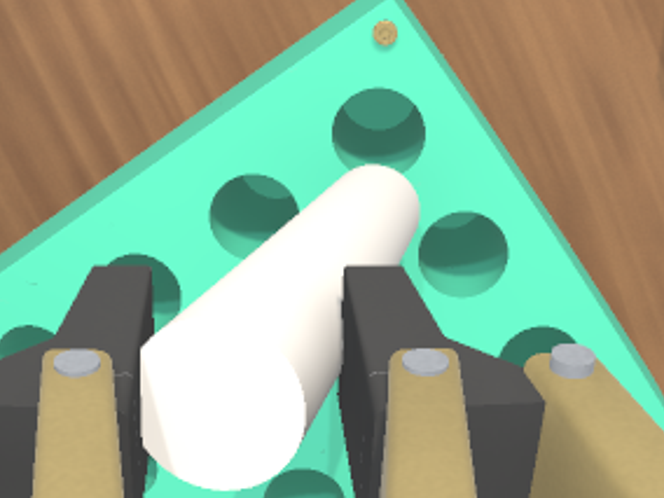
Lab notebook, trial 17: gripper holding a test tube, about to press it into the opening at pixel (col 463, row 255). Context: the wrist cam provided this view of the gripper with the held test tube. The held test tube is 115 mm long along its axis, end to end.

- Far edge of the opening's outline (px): (467, 297)
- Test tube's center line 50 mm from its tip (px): (330, 265)

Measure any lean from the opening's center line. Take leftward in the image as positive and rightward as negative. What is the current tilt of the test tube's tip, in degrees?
-7°

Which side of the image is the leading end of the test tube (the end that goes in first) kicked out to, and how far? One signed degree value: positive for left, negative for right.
-7°
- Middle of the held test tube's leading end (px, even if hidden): (374, 210)
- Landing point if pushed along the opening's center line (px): (374, 197)

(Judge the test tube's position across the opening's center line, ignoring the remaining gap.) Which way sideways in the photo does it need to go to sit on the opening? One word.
right
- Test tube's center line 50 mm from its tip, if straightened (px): (372, 297)
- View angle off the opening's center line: 20°

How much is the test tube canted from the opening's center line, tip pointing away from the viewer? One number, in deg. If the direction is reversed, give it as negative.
7

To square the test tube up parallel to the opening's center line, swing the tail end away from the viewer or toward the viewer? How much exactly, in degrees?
Away, 7°
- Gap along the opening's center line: 0.0100 m
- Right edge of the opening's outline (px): (508, 249)

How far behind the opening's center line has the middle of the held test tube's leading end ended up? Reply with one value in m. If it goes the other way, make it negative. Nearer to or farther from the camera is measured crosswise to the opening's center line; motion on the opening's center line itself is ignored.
-0.0160
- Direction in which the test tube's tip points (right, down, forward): [0.27, -0.11, 0.96]
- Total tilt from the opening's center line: 10°
